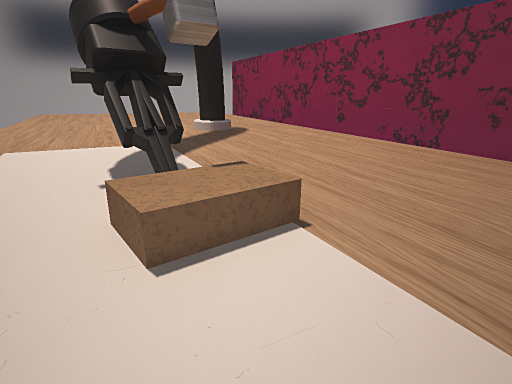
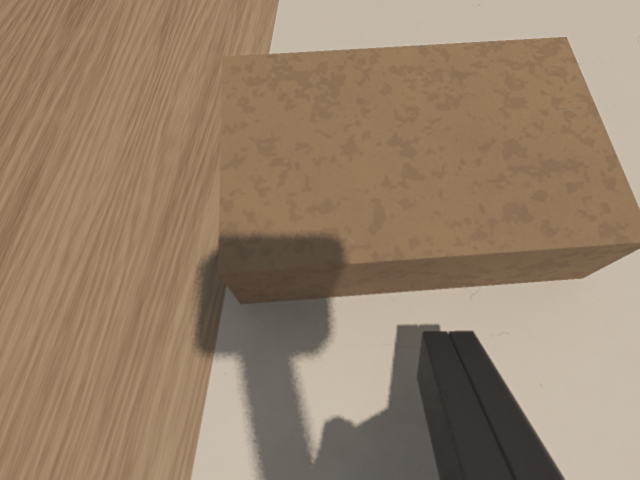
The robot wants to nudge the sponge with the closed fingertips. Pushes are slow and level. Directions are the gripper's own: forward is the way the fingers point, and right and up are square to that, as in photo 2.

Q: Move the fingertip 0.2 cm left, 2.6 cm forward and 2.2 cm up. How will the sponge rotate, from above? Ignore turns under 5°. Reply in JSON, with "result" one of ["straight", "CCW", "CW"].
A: {"result": "straight"}

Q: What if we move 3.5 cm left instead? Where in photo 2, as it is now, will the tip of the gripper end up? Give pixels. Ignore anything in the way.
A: [300, 357]

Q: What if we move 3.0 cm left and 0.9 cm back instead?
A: [323, 384]
